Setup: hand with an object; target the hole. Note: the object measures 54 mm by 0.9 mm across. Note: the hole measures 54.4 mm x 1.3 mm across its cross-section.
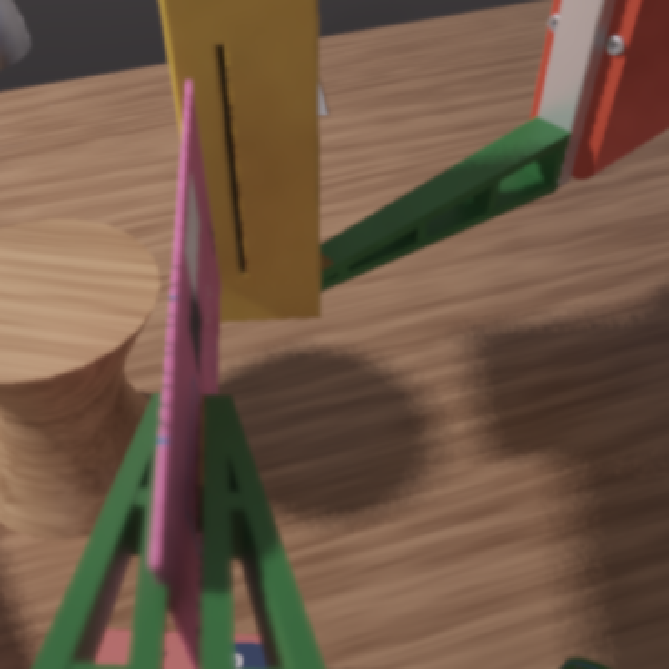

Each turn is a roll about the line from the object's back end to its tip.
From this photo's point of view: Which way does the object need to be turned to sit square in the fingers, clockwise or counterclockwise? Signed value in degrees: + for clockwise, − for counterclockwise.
8.3

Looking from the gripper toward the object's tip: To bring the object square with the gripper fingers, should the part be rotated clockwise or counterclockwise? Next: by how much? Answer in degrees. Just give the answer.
Clockwise, 8.3°

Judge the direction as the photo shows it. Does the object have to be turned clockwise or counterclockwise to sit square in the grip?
Clockwise

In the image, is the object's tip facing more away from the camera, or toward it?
Away
